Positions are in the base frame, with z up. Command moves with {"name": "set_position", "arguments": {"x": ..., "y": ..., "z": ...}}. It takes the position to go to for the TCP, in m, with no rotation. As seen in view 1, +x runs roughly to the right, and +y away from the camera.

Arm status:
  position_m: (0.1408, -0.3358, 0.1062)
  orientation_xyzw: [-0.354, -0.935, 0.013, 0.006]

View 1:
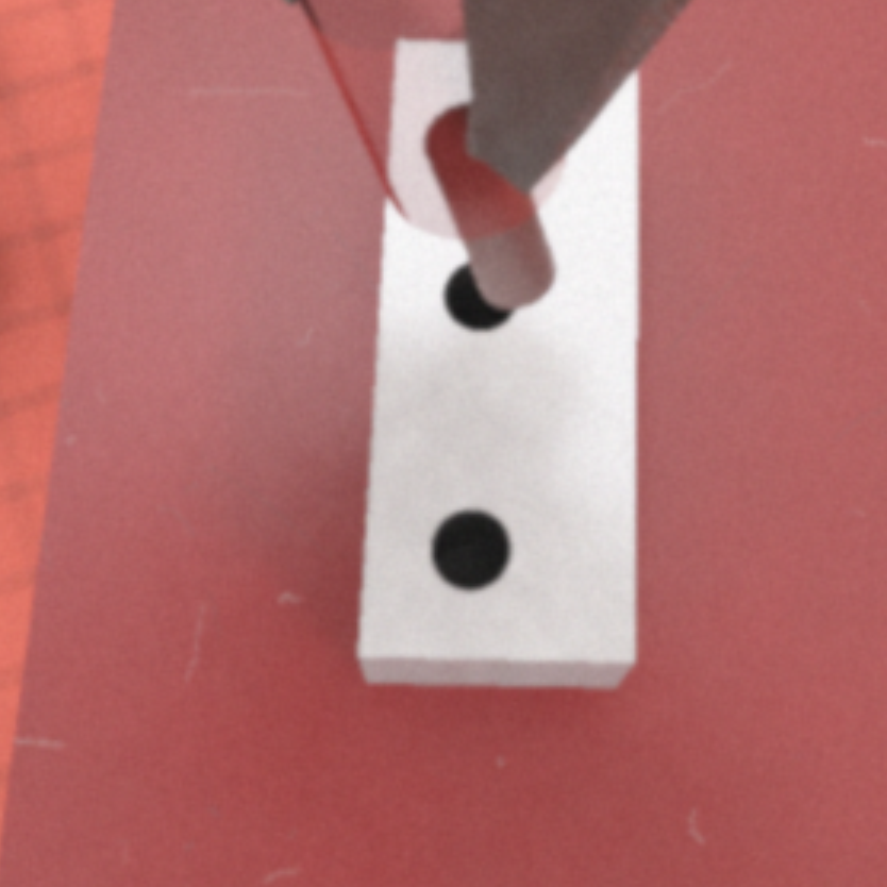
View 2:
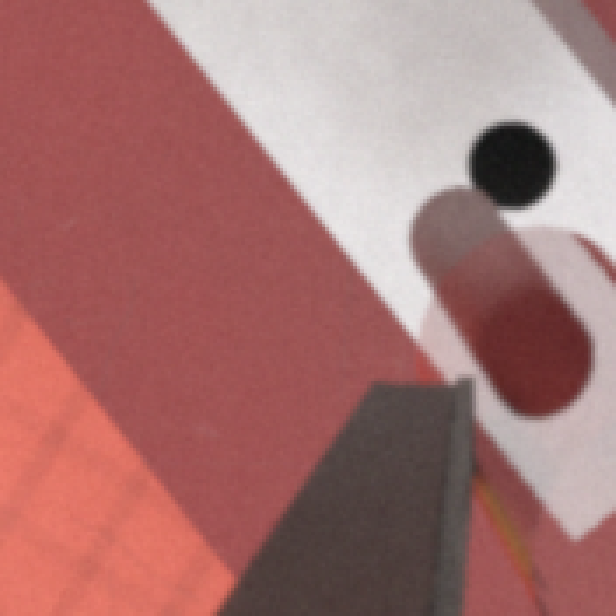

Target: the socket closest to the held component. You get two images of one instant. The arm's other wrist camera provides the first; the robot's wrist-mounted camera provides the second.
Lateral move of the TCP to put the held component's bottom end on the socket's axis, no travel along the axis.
{"name": "set_position", "arguments": {"x": 0.1380, "y": -0.3333, "z": 0.1062}}
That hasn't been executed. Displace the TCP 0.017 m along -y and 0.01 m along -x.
{"name": "set_position", "arguments": {"x": 0.1308, "y": -0.3528, "z": 0.1062}}
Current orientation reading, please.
[-0.354, -0.935, 0.013, 0.006]
